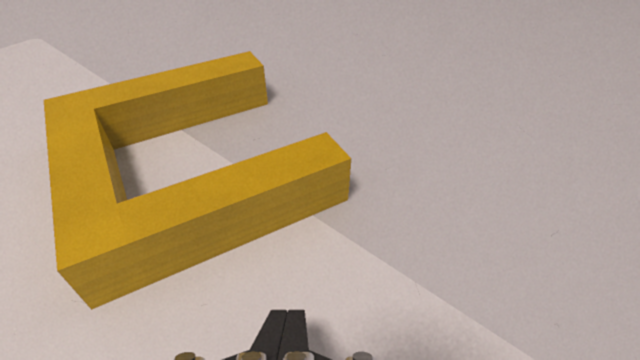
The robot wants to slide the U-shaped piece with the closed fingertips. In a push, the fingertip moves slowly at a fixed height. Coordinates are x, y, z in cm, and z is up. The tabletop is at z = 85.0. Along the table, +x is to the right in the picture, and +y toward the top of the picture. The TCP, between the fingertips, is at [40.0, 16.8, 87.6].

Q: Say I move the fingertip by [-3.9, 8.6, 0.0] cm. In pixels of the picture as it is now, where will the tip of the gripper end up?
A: [219, 159]

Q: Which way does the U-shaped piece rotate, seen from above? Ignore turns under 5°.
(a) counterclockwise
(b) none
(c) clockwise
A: a
